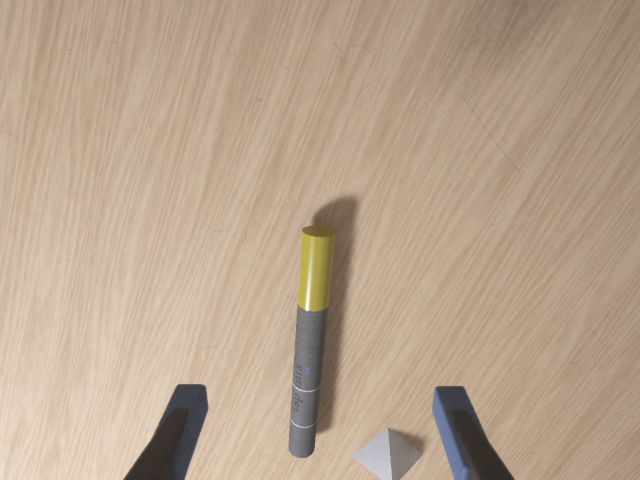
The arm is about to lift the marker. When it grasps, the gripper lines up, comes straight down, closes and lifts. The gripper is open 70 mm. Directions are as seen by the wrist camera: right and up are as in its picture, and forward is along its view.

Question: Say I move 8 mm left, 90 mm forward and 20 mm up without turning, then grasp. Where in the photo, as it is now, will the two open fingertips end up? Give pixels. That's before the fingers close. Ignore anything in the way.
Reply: (238, 295) and (371, 296)

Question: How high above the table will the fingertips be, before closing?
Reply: 4 mm

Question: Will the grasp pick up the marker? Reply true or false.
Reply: true
